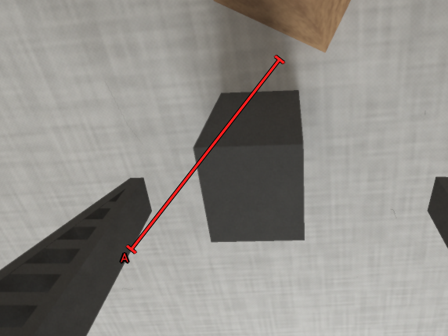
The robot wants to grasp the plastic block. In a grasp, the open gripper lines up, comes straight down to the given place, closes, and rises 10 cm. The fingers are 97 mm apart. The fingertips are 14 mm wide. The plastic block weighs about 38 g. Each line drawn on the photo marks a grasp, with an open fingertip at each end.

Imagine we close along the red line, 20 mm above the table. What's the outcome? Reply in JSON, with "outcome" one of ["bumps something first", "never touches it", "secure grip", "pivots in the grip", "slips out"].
{"outcome": "slips out"}
